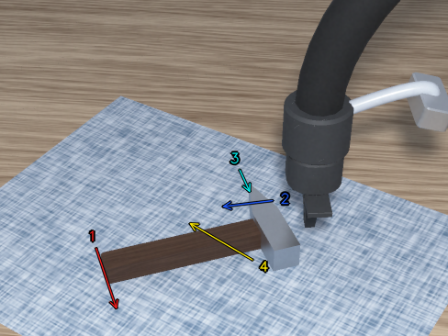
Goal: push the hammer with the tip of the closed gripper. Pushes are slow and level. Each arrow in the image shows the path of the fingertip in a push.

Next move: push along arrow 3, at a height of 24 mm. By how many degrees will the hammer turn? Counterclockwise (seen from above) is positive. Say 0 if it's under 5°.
0
